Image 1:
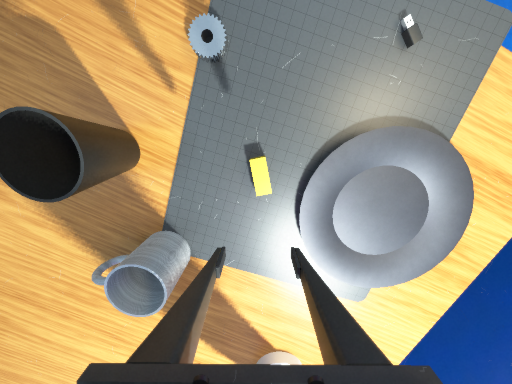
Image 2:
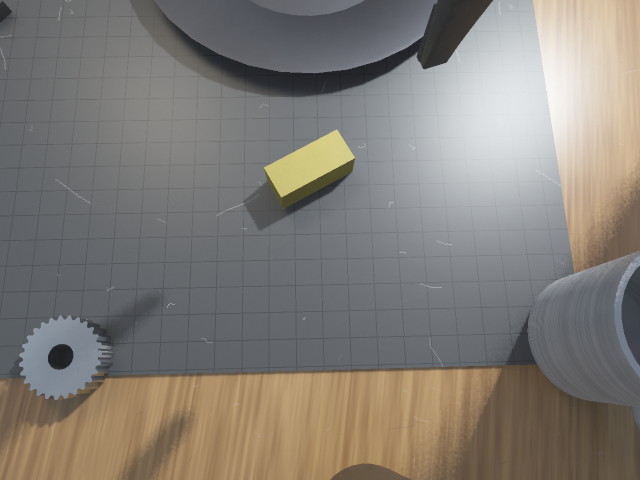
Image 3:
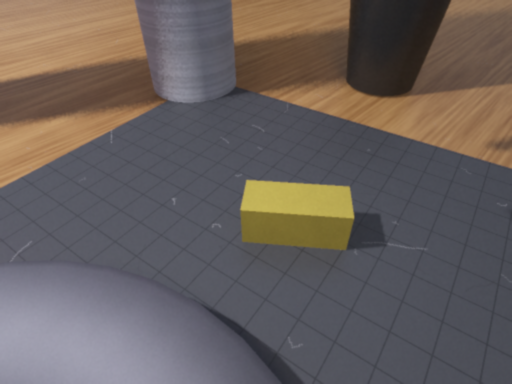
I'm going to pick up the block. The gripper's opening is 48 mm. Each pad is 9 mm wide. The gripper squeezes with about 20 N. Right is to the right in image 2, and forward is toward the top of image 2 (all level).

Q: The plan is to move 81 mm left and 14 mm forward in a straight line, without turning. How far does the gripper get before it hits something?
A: All the way
